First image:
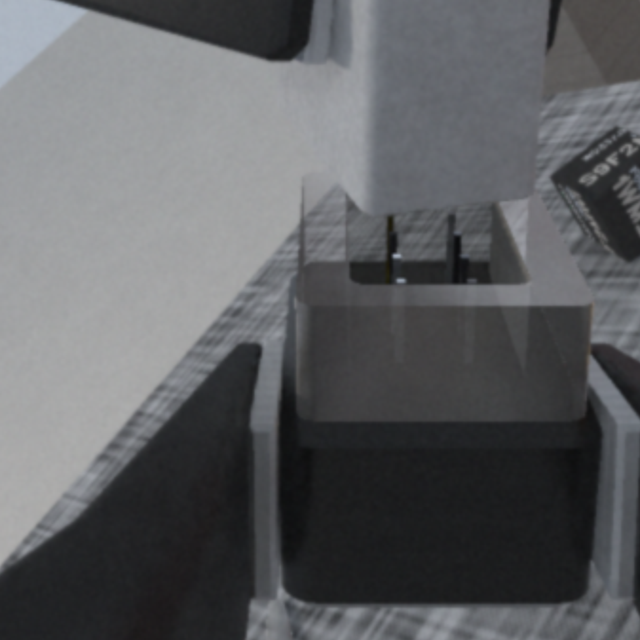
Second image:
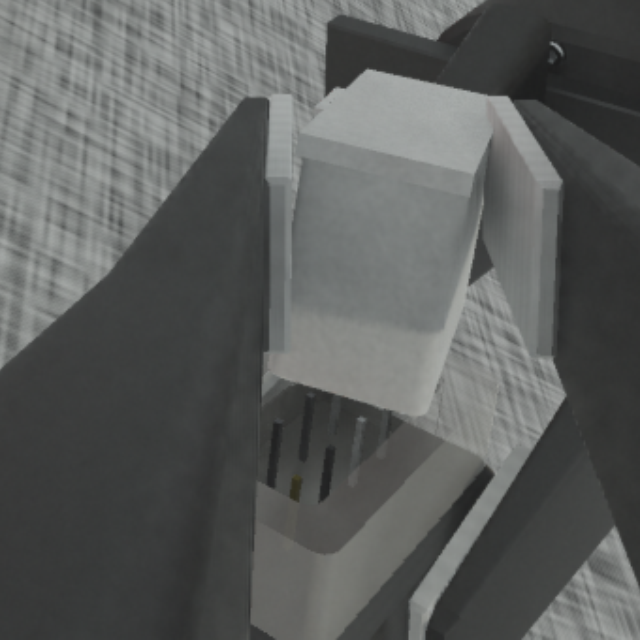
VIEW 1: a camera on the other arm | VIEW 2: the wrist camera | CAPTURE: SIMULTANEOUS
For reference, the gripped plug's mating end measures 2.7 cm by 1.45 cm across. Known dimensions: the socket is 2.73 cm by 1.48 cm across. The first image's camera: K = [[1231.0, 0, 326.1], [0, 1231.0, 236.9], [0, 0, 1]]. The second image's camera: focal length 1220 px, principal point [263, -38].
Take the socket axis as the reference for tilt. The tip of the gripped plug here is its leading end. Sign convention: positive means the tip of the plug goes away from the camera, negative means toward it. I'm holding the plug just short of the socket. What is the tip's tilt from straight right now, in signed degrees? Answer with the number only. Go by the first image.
5

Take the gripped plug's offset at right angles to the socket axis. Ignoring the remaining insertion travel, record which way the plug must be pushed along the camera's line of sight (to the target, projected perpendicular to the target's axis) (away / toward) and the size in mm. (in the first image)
Away, 3 mm

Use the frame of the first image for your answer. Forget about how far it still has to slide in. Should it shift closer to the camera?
No

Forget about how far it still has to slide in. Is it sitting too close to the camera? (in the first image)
Yes

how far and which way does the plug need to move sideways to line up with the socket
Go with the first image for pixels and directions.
3 mm right

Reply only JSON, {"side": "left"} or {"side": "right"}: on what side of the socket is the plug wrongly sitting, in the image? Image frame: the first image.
{"side": "left"}

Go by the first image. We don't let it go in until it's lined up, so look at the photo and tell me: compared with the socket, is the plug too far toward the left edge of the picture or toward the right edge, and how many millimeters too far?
Toward the left edge, 3 mm

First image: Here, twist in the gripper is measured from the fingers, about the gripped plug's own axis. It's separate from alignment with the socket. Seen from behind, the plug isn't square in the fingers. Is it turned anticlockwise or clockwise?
clockwise

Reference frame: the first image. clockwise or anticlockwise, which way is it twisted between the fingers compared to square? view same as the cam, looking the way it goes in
clockwise

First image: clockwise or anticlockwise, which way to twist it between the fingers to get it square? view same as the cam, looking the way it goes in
anticlockwise

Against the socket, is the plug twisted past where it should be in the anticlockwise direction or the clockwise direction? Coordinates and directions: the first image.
anticlockwise
